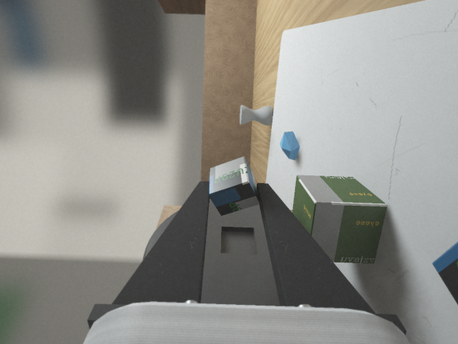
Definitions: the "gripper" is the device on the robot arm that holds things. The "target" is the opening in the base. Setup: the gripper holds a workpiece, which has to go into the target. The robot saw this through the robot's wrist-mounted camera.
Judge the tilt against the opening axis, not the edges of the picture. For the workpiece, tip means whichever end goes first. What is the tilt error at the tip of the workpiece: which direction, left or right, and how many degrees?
Right, 24.0°
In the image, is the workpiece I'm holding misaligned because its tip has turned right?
Yes
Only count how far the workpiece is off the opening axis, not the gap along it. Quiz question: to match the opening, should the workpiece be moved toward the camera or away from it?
Away from it
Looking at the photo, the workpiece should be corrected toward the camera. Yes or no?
No
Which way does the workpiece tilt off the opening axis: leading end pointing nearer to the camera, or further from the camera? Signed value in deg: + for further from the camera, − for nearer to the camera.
12.1
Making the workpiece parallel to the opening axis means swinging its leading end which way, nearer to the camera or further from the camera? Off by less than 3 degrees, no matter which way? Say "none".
nearer
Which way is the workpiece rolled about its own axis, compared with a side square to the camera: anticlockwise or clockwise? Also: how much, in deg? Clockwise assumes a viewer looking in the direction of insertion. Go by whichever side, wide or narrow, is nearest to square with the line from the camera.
clockwise, 16.2 degrees
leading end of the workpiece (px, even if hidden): [239, 195]
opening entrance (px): [238, 239]
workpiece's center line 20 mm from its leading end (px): [227, 175]
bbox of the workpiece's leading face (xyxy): [222, 178, 258, 215]
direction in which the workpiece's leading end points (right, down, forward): [0.40, 0.77, 0.49]
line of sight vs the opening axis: 44.7 degrees
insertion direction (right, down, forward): [-0.03, 0.91, 0.40]
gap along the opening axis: 45.3 mm
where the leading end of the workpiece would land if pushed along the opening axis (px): [235, 245]
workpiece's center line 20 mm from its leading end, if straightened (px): [240, 170]
